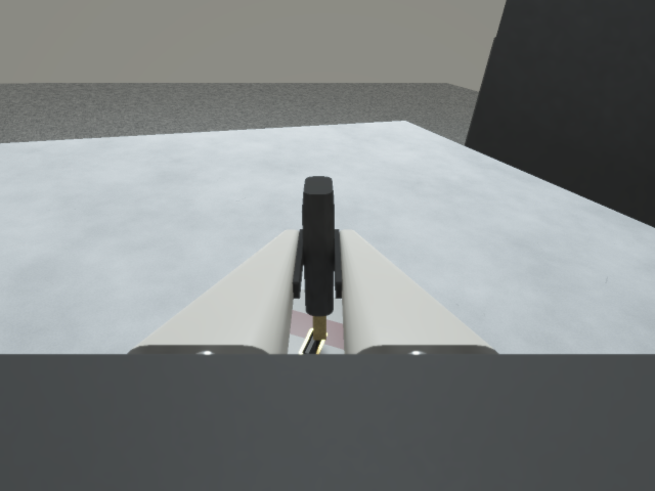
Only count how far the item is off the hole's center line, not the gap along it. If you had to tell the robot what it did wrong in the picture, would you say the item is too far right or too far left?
I'd say it's too far right.
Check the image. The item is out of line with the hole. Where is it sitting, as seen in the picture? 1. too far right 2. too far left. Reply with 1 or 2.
1
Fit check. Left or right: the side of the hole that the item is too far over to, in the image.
Right
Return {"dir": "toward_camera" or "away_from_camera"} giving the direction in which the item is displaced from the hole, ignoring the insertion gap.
{"dir": "toward_camera"}
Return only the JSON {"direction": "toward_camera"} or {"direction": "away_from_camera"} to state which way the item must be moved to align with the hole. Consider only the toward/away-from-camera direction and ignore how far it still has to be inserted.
{"direction": "away_from_camera"}
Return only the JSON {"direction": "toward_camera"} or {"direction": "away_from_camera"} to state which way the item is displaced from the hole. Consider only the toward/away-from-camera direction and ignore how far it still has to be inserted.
{"direction": "toward_camera"}
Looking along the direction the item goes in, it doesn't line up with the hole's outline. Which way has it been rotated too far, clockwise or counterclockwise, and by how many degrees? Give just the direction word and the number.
counterclockwise 17
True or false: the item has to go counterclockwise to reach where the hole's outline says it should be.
False.
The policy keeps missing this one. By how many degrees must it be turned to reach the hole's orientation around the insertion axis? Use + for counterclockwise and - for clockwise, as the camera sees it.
-17°
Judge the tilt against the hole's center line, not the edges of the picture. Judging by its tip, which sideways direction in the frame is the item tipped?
Right
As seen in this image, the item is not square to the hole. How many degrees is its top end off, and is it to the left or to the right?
5 degrees, to the left
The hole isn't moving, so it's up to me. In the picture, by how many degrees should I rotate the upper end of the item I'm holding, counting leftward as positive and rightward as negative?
-5°
